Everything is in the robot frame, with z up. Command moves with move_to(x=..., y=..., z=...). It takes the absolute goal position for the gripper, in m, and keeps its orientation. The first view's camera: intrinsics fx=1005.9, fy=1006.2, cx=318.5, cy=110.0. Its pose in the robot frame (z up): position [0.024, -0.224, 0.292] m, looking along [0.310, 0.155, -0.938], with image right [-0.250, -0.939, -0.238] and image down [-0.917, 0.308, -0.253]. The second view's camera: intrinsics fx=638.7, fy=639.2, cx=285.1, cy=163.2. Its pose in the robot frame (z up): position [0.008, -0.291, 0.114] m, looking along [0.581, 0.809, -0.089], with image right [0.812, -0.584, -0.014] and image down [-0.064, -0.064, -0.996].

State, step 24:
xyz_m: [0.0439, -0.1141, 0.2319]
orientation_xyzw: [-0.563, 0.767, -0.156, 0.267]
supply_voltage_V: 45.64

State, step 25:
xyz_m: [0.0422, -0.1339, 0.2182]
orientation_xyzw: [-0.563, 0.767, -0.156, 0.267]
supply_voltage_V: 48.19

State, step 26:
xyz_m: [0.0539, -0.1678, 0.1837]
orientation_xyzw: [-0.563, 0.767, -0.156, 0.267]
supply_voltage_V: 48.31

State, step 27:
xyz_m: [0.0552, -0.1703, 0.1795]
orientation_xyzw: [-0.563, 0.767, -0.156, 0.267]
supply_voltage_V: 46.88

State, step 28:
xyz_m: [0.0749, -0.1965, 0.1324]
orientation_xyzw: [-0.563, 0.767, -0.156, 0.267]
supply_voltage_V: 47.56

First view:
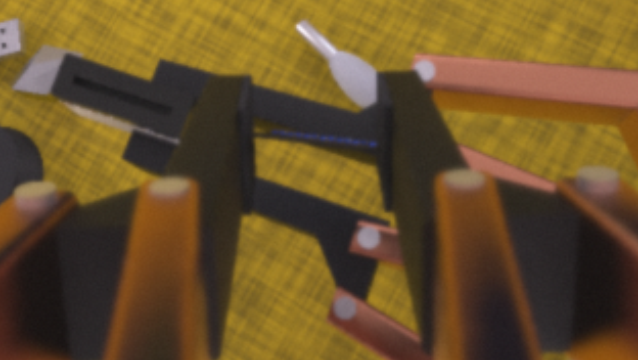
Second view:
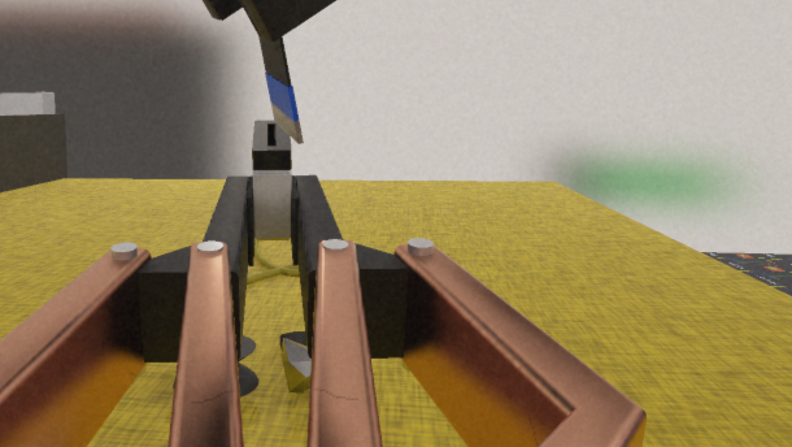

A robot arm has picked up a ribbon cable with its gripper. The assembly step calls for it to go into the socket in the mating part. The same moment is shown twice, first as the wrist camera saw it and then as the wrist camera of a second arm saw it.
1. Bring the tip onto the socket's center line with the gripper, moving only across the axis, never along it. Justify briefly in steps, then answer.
Now at [0.0749, -0.1965, 0.1324]
Move by [0.0225, 0.0380, 0.0101]
x: 0.0749 + 0.0225 = 0.0974
y: -0.1965 + 0.0380 = -0.1585
z: 0.1324 + 0.0101 = 0.1425
Answer: move_to(x=0.0974, y=-0.1585, z=0.1425)
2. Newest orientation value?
[-0.563, 0.767, -0.156, 0.267]
